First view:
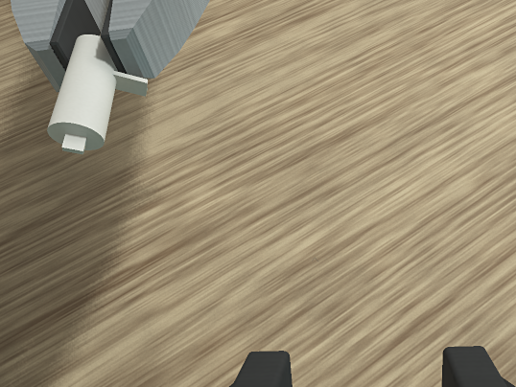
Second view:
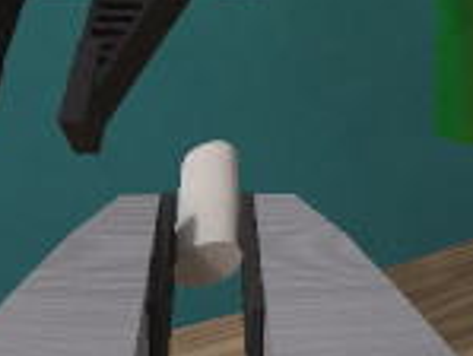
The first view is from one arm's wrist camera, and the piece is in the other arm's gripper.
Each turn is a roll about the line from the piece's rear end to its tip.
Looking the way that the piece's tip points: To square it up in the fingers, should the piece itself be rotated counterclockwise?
no
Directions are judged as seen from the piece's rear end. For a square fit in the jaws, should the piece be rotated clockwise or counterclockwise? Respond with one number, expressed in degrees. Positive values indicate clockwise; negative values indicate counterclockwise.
27
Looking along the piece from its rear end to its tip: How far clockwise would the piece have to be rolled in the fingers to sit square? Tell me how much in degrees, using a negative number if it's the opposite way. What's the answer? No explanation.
27
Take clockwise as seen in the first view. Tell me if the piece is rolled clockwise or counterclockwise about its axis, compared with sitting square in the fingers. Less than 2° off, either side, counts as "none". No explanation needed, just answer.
clockwise
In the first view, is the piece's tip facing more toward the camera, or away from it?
toward
